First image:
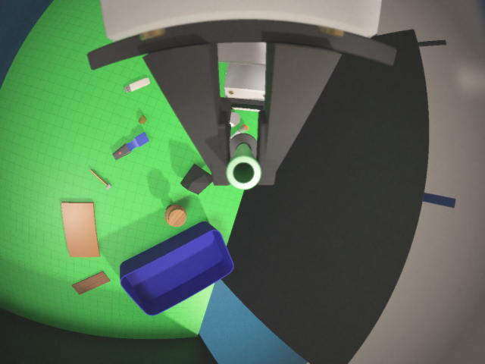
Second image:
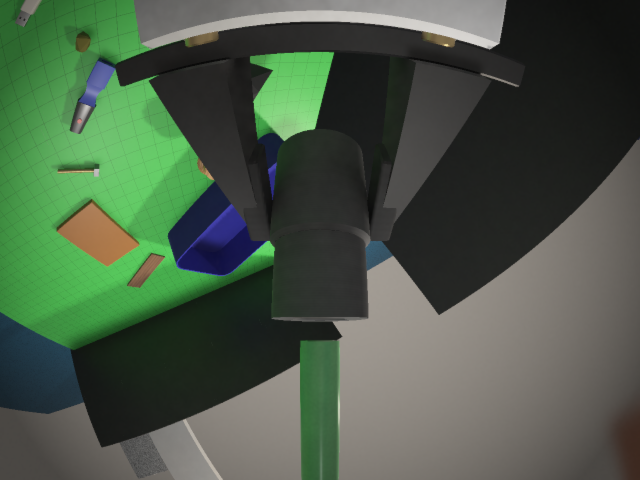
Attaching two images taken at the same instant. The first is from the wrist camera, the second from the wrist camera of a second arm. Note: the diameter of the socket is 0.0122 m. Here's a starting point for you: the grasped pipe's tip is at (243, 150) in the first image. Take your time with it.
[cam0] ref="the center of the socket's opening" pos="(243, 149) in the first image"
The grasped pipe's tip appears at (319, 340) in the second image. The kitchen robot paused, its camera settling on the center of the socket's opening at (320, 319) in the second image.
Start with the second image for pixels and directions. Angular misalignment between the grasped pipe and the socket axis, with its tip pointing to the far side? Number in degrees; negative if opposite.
0.0

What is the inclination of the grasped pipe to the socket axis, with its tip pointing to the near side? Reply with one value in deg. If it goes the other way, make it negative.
0.0

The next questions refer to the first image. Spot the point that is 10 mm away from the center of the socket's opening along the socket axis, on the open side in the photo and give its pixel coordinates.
(243, 150)

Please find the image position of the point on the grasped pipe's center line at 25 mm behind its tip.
(243, 152)

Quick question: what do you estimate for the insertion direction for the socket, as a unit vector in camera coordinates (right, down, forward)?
[0.00, -0.23, 0.97]

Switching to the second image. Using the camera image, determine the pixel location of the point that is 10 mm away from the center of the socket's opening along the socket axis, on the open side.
(320, 357)

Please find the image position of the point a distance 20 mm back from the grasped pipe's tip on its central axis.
(319, 413)

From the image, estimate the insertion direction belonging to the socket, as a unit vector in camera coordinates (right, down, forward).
[0.00, -0.94, 0.35]

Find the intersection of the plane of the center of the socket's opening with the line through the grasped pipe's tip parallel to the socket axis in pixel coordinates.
(319, 319)

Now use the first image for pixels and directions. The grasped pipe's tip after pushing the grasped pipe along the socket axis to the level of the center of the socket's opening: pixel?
(243, 149)
